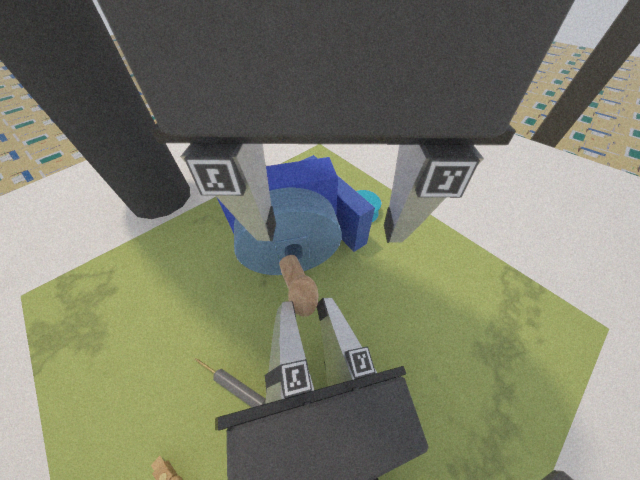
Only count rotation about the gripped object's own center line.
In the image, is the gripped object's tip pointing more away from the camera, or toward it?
away

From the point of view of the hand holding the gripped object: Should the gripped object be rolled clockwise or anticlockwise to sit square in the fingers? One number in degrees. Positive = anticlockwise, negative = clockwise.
-22

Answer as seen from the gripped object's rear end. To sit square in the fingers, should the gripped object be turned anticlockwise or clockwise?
clockwise
